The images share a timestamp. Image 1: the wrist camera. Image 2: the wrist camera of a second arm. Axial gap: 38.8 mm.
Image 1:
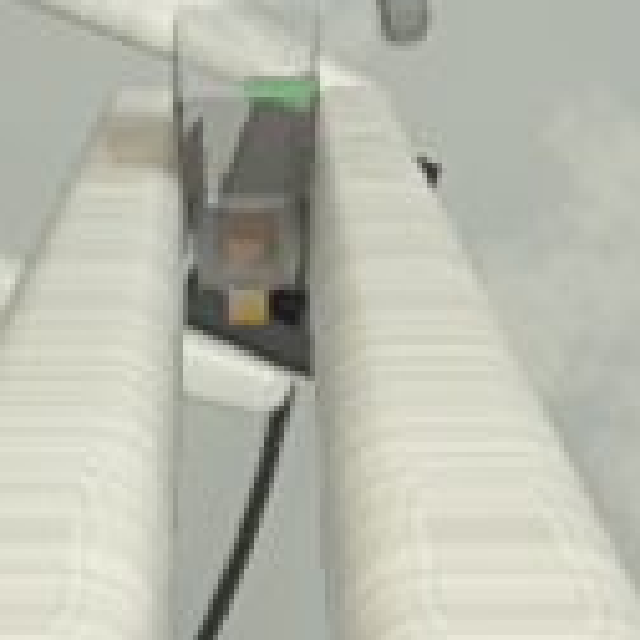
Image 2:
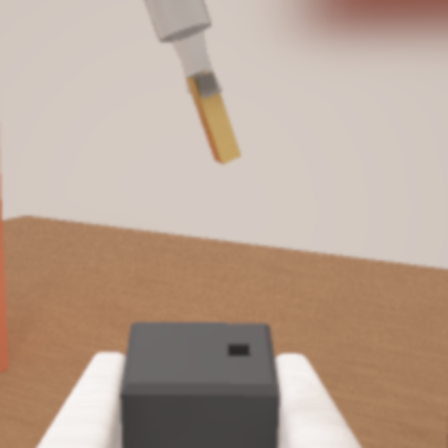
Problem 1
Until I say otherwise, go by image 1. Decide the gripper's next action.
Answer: Swing the held part's rear end 7.4° to the left and 17.4° toward the bottom of the picture, pivoting on its tip. Turn it 22.6° clockwise, as seen from its rear end. Shift the held part 0.8 mm to the left and 2.7 mm toward the bottom of the picture. Then push it straight in.

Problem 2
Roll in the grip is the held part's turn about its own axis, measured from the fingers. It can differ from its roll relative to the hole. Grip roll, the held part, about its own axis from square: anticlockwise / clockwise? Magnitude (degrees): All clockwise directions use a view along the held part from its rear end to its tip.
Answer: Unclear from this view: probably between 19.0° clockwise and 20.0° anticlockwise. I'd look again from closer, or from another side.
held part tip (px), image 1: (247, 304)
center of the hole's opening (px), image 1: (284, 305)
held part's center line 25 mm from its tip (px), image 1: (246, 235)
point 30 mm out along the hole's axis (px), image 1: (250, 325)
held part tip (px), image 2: (228, 158)
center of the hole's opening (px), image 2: (239, 349)
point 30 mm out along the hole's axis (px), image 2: (243, 205)
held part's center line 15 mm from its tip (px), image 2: (200, 77)
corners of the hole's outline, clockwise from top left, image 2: (227, 343), (249, 344), (250, 356), (228, 355)
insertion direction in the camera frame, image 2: [0.00, 0.92, 0.39]
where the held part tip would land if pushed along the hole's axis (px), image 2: (224, 350)
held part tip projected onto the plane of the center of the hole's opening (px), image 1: (291, 281)
